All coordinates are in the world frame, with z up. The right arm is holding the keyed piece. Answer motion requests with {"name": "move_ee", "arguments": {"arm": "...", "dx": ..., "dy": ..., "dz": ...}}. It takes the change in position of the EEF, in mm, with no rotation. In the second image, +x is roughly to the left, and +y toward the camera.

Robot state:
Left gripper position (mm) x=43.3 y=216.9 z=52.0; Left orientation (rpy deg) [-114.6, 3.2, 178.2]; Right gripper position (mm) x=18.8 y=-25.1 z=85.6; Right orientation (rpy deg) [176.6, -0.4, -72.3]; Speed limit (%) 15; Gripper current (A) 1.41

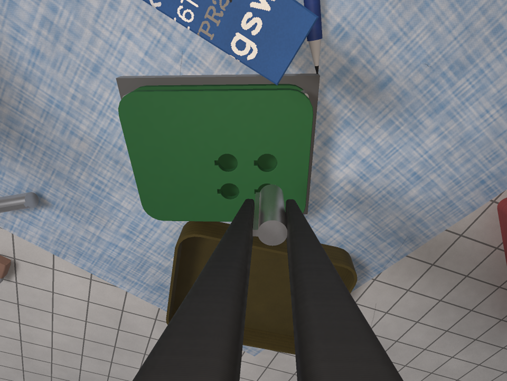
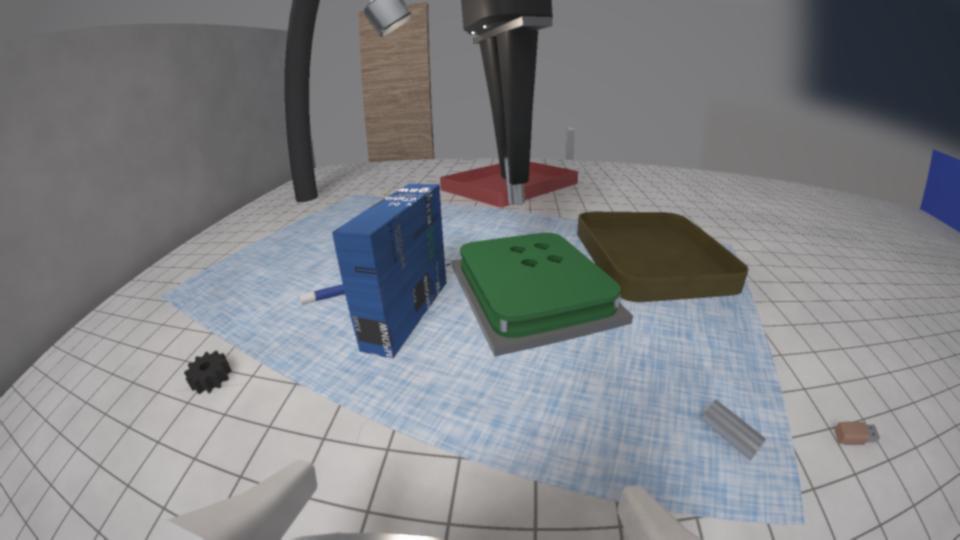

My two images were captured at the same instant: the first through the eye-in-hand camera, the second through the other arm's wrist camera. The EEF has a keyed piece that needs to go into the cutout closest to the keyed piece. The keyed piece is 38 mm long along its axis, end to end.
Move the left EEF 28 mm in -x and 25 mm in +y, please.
{"name": "move_ee", "arguments": {"arm": "left", "dx": -28.0, "dy": 25.0, "dz": 0.0}}
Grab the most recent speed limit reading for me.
15%
